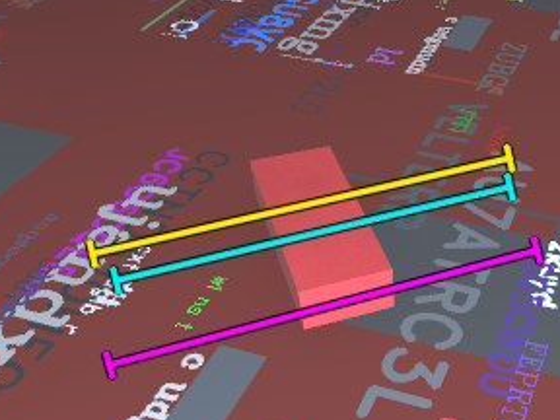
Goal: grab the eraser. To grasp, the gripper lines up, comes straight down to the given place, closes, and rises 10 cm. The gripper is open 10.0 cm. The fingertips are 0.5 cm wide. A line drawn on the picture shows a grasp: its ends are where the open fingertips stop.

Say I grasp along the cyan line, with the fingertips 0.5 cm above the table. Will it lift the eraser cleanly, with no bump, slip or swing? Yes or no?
Yes
